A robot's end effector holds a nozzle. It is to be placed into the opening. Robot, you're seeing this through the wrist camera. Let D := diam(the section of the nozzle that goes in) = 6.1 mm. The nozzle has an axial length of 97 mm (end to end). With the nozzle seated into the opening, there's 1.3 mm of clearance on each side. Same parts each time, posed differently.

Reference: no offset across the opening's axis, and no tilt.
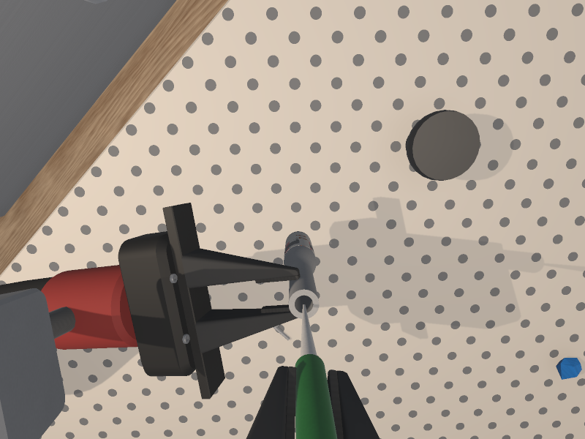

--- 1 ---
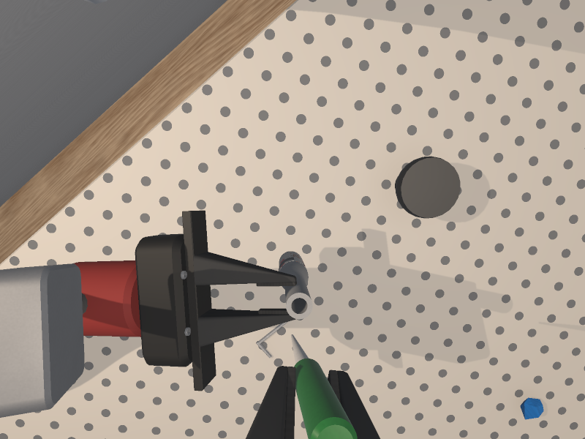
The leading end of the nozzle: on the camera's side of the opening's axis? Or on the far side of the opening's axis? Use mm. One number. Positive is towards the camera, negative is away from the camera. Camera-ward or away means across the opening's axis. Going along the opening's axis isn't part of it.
-5.9
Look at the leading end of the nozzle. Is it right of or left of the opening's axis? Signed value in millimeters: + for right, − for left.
-5.7
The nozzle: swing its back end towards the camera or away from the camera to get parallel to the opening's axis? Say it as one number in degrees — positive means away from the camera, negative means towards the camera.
7
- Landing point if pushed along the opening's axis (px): (290, 318)

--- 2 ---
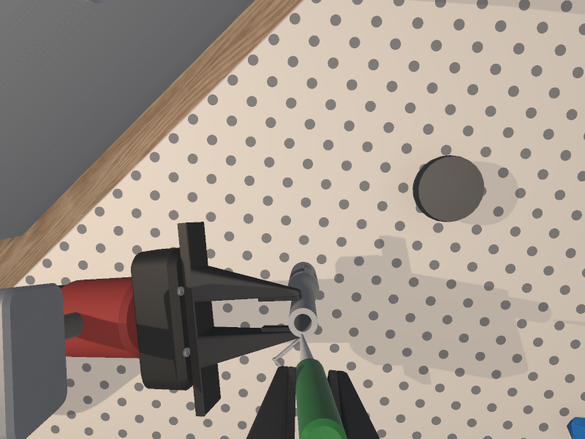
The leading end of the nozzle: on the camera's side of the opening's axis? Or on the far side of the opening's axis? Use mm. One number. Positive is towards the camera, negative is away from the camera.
-3.4
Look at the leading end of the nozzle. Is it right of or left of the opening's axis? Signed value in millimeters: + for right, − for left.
-0.5
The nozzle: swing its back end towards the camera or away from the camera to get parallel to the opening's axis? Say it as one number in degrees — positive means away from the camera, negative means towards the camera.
6
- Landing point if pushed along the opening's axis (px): (301, 329)

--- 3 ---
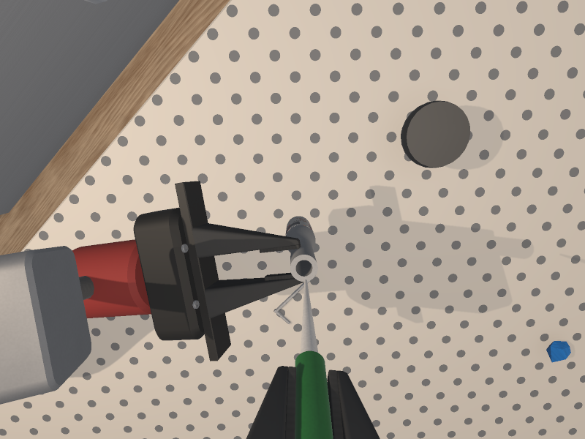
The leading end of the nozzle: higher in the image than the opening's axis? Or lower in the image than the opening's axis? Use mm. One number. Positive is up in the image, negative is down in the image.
-0.5
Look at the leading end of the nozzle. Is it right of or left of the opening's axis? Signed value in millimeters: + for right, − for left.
0.1
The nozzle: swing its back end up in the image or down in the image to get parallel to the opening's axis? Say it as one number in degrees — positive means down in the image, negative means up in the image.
-11
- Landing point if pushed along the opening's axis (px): (304, 269)

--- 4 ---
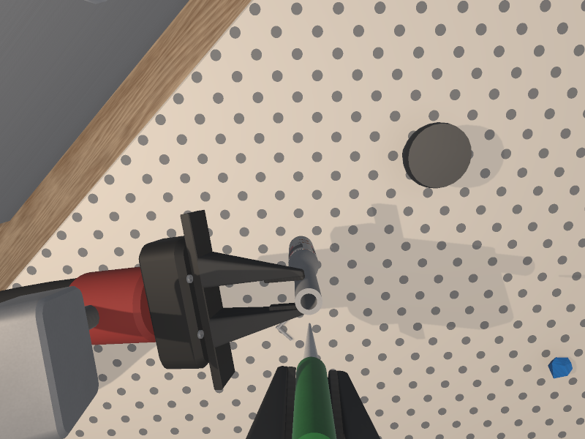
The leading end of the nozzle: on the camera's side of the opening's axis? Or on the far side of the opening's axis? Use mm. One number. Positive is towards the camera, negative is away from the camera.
-3.7
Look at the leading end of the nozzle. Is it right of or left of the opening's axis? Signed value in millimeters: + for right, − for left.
-1.1
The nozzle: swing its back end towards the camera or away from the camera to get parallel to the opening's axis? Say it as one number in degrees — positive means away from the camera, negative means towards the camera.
8
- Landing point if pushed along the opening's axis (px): (307, 308)

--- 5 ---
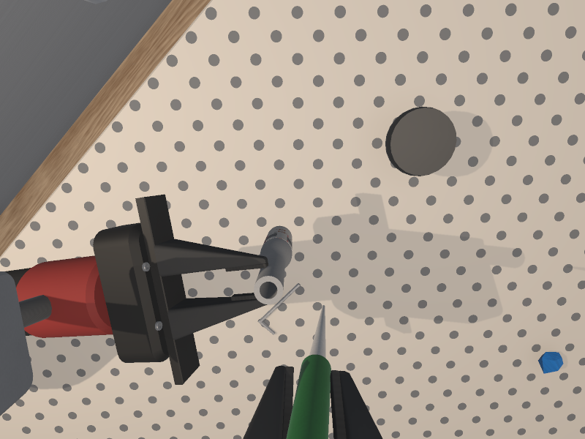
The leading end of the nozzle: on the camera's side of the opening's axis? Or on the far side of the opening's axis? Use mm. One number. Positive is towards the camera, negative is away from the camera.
-5.5
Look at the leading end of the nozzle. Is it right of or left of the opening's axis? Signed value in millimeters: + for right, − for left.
26.0
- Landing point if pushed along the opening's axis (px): (322, 300)

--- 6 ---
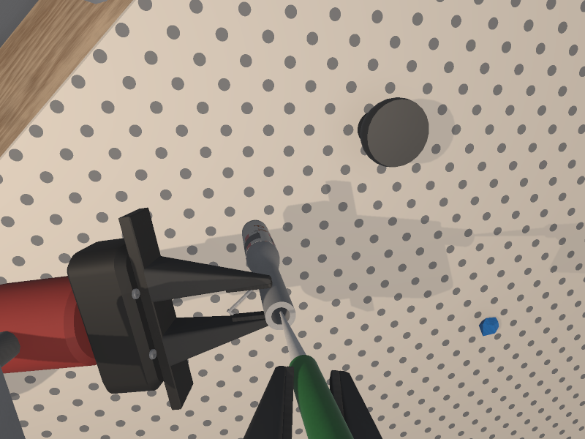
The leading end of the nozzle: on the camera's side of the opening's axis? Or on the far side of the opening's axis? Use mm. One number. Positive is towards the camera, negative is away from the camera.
1.9
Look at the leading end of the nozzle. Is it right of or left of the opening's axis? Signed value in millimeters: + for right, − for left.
0.6
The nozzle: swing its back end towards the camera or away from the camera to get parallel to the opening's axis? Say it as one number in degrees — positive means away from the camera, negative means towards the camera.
9
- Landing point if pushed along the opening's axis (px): (280, 312)

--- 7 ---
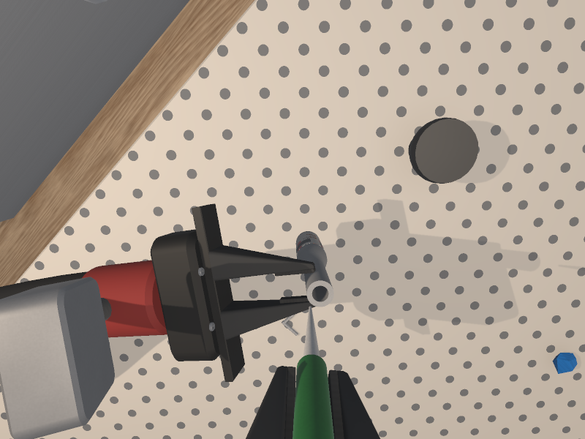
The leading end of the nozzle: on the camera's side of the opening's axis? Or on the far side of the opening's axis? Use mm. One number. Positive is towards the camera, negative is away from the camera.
1.9
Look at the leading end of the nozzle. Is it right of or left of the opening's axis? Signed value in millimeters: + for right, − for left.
-6.1
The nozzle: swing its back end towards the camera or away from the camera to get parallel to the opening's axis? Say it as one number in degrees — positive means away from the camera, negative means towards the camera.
1
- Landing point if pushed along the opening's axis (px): (308, 292)
